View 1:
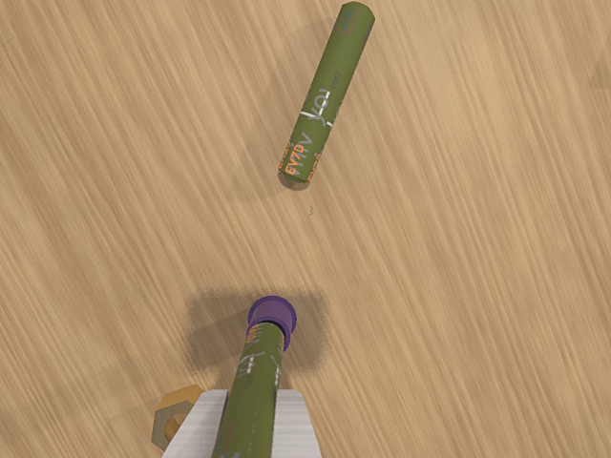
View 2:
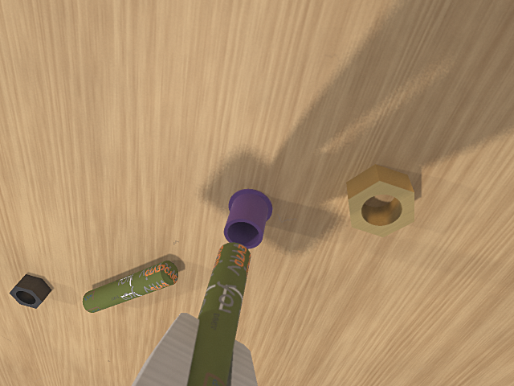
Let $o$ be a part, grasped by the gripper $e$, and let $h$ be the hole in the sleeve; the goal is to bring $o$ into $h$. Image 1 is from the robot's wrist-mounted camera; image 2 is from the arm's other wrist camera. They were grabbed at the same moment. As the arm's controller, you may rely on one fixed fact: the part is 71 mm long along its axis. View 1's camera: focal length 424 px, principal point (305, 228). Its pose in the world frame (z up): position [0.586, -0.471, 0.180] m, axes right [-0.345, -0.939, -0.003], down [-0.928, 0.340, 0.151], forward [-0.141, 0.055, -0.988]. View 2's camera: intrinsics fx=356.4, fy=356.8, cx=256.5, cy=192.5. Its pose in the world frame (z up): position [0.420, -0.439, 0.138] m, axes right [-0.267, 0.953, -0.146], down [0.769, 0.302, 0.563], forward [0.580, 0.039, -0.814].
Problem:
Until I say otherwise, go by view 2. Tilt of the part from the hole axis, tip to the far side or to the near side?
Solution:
far side
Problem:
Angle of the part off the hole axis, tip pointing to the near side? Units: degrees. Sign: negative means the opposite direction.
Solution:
-3
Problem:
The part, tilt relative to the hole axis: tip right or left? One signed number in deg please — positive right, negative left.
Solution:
-1
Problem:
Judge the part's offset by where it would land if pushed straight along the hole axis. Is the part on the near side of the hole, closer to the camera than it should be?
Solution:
No
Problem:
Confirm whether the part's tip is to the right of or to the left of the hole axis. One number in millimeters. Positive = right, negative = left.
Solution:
-1.3
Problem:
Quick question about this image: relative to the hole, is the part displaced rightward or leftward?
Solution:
It's displaced leftward.
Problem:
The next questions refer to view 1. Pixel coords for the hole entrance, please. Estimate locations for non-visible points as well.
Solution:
(268, 337)
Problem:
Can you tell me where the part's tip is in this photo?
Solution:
(265, 337)
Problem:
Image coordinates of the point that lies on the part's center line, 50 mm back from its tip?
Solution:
(248, 424)
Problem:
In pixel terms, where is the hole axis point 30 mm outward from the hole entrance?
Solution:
(260, 374)
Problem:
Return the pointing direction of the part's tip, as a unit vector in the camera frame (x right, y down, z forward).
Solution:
[0.00, -0.20, 0.98]
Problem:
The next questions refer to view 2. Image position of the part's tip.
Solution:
(235, 252)
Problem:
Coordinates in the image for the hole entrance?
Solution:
(243, 234)
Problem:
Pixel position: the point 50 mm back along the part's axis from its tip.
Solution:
(208, 359)
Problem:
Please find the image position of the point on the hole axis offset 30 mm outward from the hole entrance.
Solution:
(229, 287)
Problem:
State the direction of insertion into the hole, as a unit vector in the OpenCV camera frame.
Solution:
[0.15, -0.56, 0.81]
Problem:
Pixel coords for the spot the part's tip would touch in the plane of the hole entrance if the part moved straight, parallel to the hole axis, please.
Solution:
(239, 238)
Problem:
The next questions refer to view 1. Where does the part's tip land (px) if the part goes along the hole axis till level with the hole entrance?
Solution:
(268, 328)
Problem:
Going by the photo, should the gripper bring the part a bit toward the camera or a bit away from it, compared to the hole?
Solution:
A bit away from the camera, 3.4 mm.
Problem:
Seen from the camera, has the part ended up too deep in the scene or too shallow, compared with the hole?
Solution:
Too shallow
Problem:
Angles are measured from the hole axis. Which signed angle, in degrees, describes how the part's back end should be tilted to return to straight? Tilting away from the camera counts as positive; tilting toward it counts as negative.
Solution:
-3°
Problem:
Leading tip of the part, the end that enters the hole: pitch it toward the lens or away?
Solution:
Away
